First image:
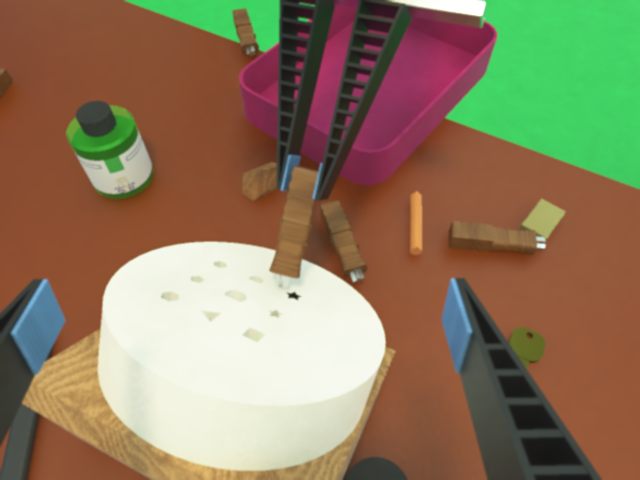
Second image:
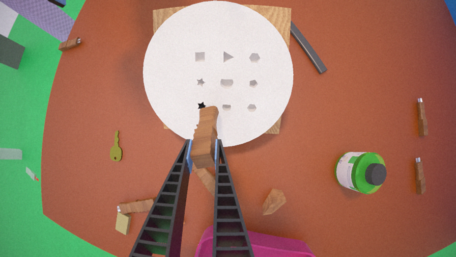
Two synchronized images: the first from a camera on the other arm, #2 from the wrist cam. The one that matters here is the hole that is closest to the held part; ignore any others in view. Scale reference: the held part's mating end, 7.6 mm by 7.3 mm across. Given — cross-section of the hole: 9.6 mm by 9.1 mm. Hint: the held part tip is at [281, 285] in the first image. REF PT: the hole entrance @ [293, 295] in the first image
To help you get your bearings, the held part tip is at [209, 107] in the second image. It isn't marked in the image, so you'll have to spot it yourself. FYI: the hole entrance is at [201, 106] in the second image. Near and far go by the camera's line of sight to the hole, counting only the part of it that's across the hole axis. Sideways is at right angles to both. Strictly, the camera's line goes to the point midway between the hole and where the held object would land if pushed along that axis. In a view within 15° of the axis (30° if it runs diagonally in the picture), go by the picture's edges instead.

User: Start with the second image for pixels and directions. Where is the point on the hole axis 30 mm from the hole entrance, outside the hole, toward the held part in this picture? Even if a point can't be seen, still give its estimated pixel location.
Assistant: [194, 120]
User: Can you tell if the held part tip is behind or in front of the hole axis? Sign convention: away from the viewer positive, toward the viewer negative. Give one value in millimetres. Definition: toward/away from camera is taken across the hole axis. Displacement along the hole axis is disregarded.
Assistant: -3
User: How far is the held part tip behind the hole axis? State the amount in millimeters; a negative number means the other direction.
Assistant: -3
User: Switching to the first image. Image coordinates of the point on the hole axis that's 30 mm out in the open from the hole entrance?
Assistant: [306, 246]
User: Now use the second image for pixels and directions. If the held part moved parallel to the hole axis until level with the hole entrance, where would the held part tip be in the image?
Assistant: [210, 106]
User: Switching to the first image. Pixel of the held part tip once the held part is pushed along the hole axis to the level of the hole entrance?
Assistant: [280, 290]
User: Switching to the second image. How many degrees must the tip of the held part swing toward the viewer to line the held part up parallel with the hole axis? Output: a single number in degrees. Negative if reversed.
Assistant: -8
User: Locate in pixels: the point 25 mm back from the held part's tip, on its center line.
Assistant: [207, 124]
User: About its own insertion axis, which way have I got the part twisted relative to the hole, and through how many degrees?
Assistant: Counterclockwise, through 15 degrees.
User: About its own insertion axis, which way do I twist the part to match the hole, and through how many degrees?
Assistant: Clockwise, through 15 degrees.
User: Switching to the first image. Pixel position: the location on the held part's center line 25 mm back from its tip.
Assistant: [291, 241]
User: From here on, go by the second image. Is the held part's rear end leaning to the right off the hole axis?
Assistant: yes
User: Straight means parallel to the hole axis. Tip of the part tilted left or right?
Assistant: Left
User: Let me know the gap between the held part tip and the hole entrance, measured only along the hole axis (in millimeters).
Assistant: 3
